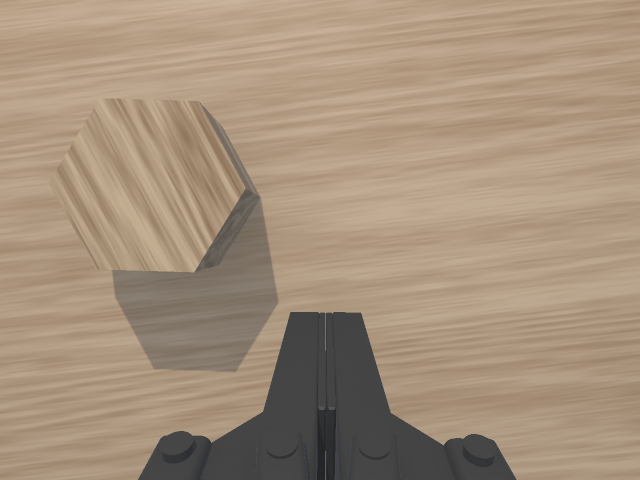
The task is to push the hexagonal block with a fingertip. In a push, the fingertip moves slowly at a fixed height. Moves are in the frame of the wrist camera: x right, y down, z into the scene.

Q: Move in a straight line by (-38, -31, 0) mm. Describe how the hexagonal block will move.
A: It slides, and turns clockwise by about 15° (seen from above).

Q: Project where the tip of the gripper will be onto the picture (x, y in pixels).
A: (178, 229)

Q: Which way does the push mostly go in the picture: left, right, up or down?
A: left

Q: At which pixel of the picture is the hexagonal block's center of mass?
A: (166, 190)

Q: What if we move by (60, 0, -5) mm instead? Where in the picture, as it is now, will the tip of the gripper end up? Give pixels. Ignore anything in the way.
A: (571, 353)

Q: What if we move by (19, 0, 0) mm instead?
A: (399, 348)

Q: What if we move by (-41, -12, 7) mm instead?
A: (177, 299)
